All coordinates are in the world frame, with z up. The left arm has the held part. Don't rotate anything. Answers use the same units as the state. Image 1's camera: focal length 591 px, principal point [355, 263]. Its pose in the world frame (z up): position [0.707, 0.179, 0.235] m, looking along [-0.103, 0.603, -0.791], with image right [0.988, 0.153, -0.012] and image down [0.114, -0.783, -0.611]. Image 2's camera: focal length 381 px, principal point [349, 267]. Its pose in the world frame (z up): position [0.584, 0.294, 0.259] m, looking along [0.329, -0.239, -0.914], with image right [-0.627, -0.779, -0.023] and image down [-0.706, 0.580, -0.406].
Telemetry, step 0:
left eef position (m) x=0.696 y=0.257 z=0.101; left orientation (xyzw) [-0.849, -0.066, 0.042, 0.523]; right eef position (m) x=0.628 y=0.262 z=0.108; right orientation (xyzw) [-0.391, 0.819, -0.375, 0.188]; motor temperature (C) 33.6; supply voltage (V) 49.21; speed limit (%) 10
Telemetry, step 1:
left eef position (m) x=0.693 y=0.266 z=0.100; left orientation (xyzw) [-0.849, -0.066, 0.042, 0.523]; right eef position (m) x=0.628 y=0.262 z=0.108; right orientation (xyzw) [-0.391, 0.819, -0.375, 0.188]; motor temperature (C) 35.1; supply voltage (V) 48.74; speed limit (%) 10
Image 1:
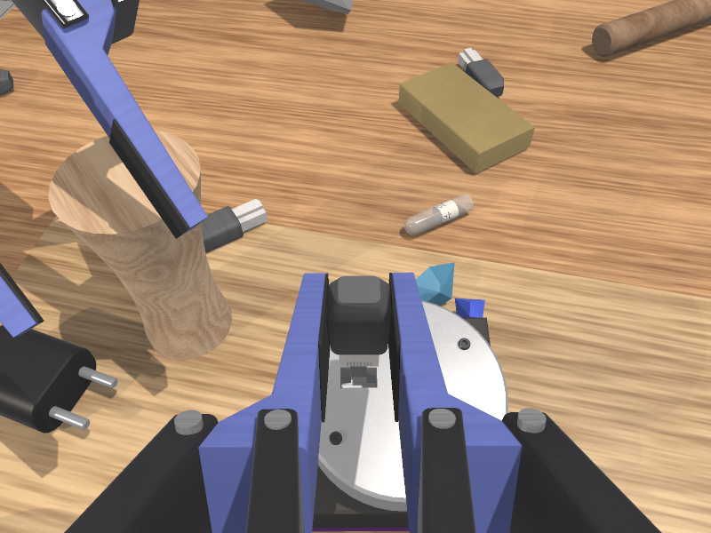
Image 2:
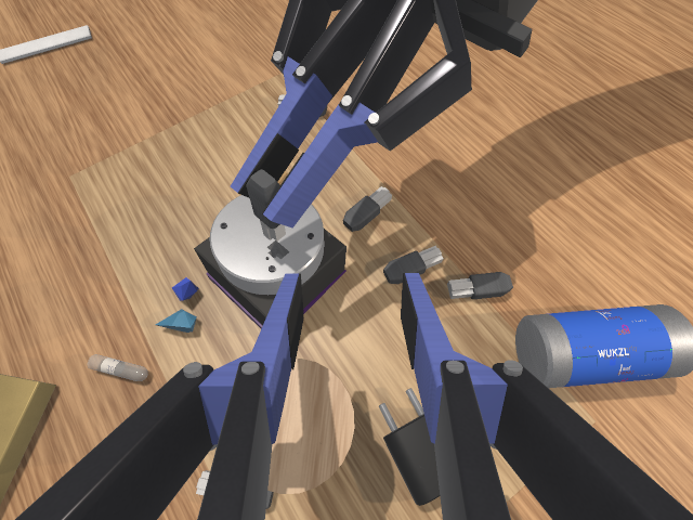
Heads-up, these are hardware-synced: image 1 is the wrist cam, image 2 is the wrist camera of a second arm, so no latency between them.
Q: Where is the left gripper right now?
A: x=0.693 y=0.266 z=0.100
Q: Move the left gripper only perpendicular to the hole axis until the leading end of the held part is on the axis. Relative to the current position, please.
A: x=0.000 y=0.000 z=0.000
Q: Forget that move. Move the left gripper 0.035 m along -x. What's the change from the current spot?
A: x=-0.035 y=0.000 z=0.000
